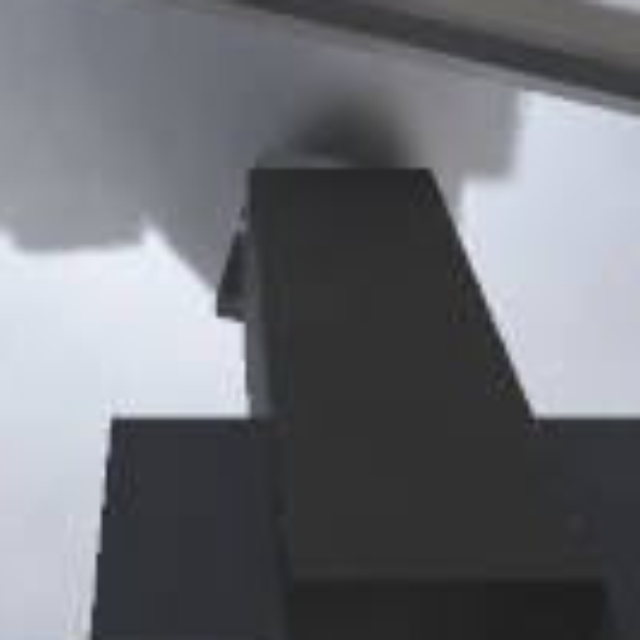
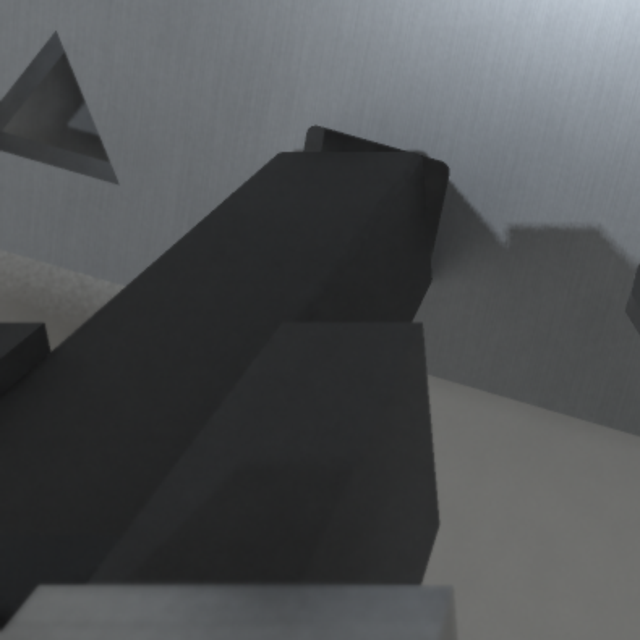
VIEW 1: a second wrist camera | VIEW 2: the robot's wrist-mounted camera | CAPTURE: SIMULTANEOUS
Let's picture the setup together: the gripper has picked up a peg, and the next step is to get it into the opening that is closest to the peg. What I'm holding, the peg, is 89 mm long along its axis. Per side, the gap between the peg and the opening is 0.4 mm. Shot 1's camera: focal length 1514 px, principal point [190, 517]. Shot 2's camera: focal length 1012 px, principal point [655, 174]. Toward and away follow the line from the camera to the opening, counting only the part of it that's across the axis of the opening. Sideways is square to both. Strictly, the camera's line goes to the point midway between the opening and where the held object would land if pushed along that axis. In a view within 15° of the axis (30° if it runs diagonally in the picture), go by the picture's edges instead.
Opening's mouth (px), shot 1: [324, 251]
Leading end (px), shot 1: [335, 257]
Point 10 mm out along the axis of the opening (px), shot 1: [339, 286]
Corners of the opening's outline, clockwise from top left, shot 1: [262, 143], [443, 184], [382, 349], [210, 316]
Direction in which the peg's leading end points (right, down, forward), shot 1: [0.00, -0.52, 0.85]
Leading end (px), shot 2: [355, 220]
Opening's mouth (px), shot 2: [366, 211]
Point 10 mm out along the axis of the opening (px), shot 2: [341, 231]
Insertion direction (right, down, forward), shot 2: [0.10, -0.27, 0.96]
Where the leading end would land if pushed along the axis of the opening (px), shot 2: [362, 215]
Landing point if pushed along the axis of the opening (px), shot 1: [331, 247]
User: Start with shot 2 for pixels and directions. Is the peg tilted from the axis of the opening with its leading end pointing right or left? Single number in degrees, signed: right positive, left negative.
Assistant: -6
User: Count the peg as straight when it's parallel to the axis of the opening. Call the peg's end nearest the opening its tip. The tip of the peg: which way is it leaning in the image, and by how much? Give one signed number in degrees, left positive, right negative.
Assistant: 6°
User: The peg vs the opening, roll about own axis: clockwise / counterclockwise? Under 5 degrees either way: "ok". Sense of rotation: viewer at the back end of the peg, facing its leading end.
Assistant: Counterclockwise
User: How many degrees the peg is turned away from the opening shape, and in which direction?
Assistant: 15° counterclockwise
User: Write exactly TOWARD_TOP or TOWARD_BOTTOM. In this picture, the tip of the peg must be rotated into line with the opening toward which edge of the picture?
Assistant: TOWARD_BOTTOM
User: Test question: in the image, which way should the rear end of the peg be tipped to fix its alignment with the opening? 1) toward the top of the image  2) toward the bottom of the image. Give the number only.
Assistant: 1
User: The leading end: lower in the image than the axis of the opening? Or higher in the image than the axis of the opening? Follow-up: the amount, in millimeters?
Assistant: Lower, 0.6 mm
